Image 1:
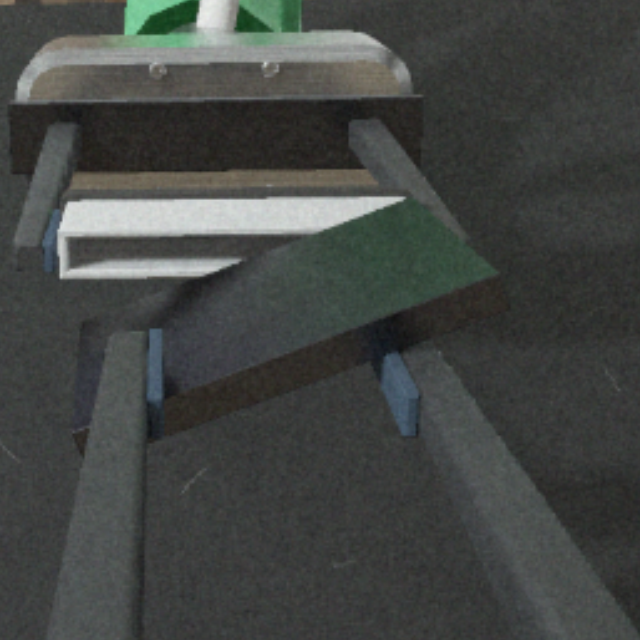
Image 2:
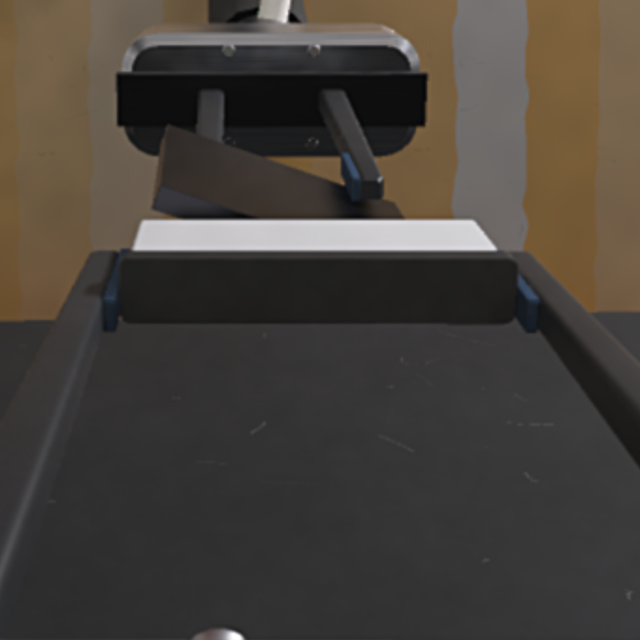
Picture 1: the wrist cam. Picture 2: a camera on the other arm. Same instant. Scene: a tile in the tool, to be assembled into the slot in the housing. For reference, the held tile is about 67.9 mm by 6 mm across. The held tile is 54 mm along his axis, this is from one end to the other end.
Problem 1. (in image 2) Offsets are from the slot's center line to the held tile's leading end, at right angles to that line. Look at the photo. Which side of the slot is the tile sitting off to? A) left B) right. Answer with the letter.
A
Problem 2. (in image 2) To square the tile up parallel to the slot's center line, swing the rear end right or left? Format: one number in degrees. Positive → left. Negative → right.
-2
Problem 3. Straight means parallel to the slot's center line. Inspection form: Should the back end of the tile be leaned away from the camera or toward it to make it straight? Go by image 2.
The back end should be leaned 2° away from the camera.
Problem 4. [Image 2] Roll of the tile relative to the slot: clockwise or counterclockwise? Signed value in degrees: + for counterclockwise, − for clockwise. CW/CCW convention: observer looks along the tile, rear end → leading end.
20
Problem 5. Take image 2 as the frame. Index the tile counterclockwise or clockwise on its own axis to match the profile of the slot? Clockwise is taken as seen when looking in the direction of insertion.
Clockwise
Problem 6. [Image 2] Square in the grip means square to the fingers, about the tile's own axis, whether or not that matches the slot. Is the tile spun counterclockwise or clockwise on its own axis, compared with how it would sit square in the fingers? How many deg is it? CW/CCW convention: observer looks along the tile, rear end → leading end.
Counterclockwise, 20°
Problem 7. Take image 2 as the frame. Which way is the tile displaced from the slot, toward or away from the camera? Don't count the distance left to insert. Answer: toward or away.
away
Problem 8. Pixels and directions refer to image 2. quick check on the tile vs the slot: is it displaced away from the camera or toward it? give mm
away from the camera, 2.3 mm
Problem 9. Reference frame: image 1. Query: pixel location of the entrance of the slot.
[242, 252]
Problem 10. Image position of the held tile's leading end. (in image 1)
[250, 273]
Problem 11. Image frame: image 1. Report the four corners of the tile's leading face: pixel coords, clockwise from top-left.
[80, 321], [412, 195], [422, 224], [92, 349]
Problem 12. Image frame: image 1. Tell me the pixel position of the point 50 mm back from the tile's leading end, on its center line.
[285, 362]
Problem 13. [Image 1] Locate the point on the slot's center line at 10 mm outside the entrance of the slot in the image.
[245, 267]
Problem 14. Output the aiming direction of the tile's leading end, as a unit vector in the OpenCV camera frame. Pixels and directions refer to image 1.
[-0.01, -0.21, 0.98]
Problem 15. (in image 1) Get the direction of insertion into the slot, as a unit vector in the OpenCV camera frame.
[0.03, -0.24, 0.97]
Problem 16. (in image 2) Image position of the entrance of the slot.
[307, 242]
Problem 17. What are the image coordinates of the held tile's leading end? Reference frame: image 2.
[299, 245]
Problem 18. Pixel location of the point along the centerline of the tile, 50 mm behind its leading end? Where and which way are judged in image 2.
[280, 178]
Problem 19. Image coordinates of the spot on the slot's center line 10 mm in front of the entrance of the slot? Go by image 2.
[303, 227]
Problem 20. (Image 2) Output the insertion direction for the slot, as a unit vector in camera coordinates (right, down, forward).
[-0.01, 0.22, -0.98]
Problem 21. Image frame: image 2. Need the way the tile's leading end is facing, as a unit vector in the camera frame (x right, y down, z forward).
[0.03, 0.25, -0.97]
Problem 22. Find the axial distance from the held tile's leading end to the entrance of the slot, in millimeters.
5.3 mm
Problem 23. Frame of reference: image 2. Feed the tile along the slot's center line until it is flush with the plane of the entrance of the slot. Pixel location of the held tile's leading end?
[301, 254]
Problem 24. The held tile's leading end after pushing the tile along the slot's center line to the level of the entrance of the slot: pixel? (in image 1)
[248, 265]
